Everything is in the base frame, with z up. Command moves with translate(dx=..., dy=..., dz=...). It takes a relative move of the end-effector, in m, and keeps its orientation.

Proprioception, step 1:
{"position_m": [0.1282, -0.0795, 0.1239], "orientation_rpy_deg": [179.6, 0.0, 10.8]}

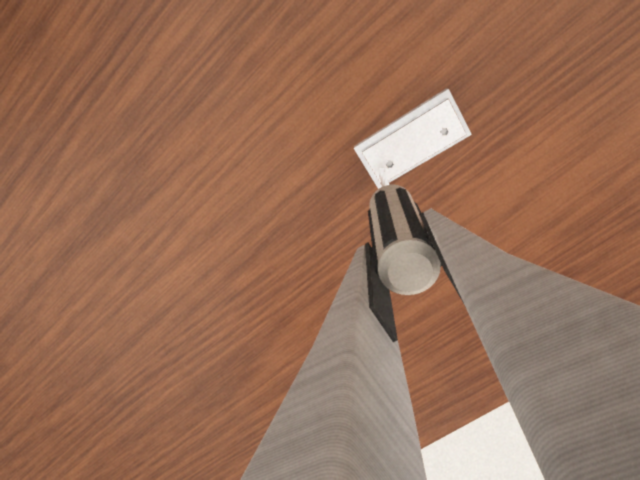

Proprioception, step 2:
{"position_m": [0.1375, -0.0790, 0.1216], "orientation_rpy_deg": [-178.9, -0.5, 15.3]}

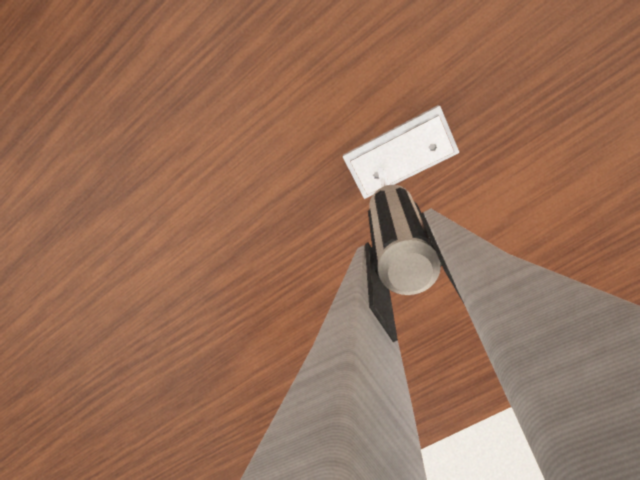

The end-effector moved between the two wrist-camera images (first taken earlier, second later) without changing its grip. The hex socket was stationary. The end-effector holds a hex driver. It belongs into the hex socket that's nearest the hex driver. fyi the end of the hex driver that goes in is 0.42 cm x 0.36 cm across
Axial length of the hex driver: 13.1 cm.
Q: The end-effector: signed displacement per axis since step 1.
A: [0.0093, 0.0005, -0.0023]
